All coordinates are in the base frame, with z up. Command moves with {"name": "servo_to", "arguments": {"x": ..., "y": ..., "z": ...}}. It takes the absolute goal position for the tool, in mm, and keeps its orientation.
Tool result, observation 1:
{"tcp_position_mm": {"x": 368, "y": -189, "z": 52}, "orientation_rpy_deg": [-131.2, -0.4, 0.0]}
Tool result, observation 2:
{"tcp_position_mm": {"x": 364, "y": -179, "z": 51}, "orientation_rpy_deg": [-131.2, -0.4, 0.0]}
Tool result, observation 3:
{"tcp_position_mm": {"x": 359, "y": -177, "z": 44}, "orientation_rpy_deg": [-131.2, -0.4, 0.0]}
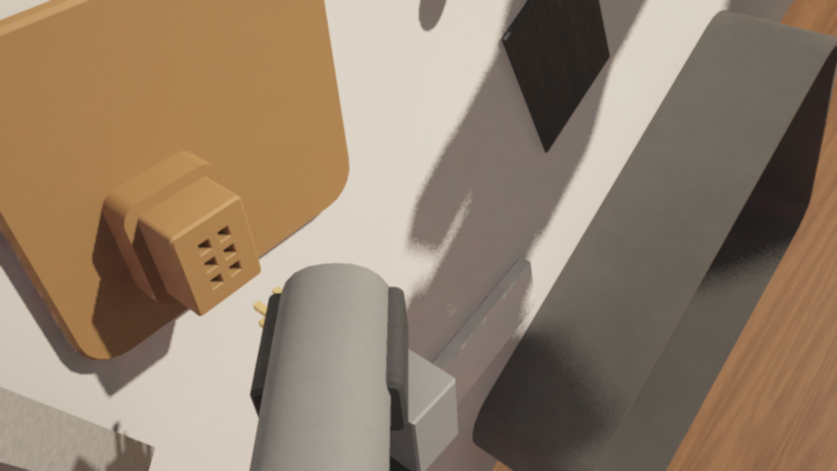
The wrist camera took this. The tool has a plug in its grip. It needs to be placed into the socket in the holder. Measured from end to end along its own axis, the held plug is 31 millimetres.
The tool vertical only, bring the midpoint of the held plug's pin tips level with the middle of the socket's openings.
{"name": "servo_to", "arguments": {"x": 359, "y": -177, "z": 33}}
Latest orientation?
[-131.2, -0.4, 0.0]
